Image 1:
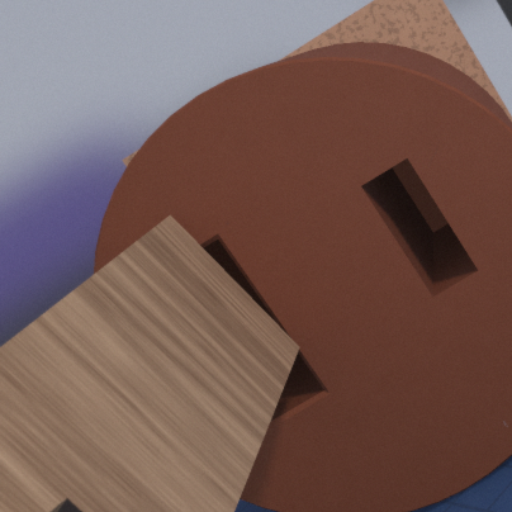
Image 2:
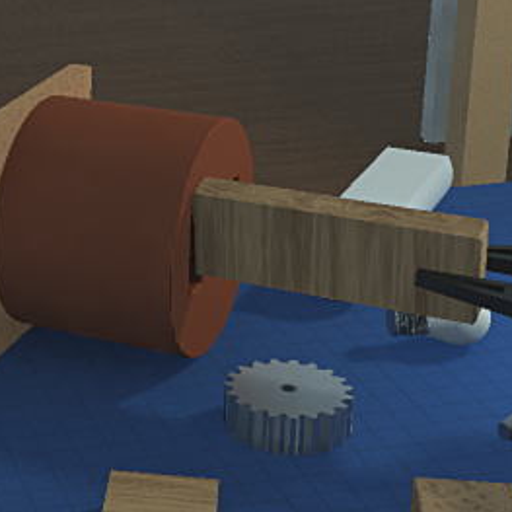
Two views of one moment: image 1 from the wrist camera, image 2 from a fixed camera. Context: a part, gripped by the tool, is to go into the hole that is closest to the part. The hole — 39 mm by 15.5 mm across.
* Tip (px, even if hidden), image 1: [213, 301]
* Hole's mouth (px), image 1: [240, 336]
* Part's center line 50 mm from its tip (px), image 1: [129, 413]
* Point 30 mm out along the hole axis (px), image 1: [202, 400]
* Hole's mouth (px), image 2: [197, 245]
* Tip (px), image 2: [197, 225]
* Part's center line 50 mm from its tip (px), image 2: [322, 246]
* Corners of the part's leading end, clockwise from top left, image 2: [201, 180], [204, 254], [194, 269], [191, 193]
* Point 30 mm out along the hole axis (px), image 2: [270, 258]
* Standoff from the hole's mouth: 0.2 mm
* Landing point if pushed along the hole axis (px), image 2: [197, 224]
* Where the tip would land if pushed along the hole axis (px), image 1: [213, 301]
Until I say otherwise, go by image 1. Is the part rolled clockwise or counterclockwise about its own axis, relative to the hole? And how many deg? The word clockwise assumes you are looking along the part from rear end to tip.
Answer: Counterclockwise, 9.5 degrees
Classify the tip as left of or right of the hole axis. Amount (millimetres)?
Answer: Left, 5.0 mm
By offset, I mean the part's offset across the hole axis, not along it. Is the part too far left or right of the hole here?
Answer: left
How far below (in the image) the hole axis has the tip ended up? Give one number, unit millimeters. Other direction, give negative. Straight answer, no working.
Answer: -7.7
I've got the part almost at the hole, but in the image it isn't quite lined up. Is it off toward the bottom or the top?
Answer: top
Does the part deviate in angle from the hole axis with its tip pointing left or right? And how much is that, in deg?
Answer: 0.0 degrees
